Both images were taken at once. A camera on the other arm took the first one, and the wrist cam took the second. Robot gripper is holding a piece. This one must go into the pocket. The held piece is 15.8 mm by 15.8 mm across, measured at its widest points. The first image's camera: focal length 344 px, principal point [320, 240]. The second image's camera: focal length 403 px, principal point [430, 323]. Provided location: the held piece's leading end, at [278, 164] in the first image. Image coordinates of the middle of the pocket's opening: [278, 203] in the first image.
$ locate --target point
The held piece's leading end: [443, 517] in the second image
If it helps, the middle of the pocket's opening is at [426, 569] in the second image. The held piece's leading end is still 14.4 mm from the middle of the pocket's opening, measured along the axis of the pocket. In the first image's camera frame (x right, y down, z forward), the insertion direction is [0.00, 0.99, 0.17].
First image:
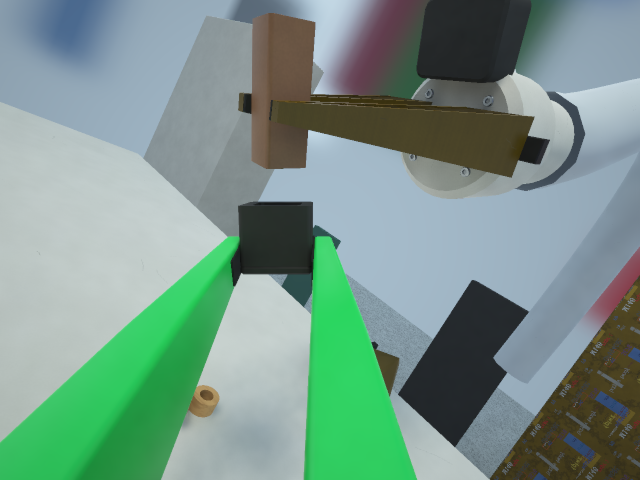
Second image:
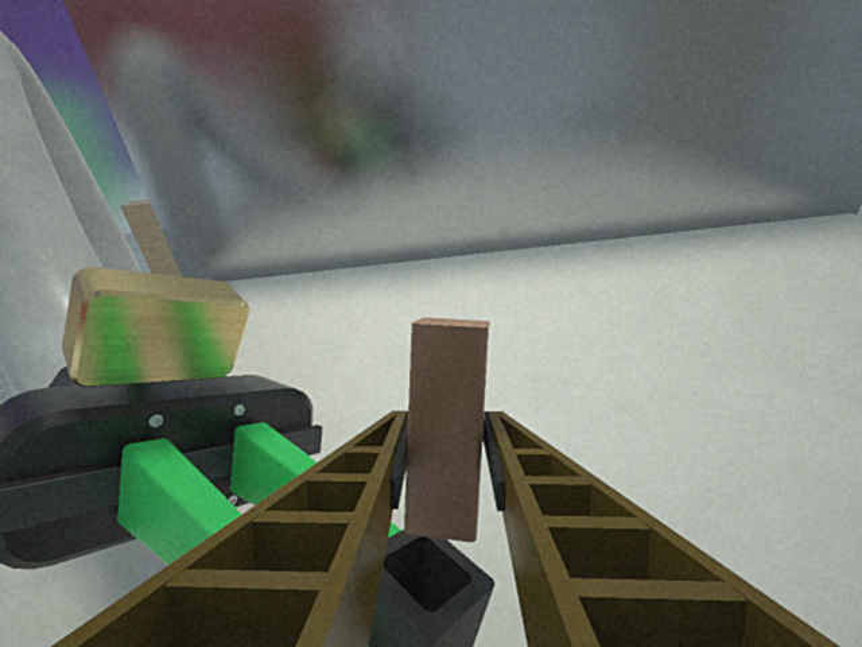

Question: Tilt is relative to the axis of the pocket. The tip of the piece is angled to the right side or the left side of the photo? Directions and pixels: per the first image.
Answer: It is angled to the left side.
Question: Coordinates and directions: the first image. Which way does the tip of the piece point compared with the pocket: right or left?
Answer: Left
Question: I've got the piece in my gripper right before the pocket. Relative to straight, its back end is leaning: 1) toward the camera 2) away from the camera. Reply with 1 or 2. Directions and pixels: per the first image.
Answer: 1
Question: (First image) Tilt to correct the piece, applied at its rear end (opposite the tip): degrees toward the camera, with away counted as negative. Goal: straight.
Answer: -13°
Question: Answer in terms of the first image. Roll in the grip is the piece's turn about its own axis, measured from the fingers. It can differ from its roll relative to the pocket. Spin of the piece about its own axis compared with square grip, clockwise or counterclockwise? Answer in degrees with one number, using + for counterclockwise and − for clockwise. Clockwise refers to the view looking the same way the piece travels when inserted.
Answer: -7
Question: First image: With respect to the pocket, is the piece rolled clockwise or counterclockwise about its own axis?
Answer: Counterclockwise
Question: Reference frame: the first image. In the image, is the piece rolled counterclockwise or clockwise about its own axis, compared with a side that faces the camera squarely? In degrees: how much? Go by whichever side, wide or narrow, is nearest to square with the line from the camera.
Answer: 25° counterclockwise
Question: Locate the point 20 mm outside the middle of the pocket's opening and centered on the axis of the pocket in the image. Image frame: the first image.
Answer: [277, 148]
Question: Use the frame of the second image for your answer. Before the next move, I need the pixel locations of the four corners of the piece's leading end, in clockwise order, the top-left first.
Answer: [416, 495], [479, 503], [476, 543], [402, 533]
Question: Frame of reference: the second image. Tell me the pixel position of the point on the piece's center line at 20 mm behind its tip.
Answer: [447, 432]
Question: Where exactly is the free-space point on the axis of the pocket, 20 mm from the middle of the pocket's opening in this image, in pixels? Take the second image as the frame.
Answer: [450, 495]
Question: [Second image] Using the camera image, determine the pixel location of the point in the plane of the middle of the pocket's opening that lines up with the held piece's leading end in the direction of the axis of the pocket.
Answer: [426, 570]
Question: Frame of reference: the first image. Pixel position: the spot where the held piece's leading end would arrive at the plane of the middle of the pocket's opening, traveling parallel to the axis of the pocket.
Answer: [278, 203]
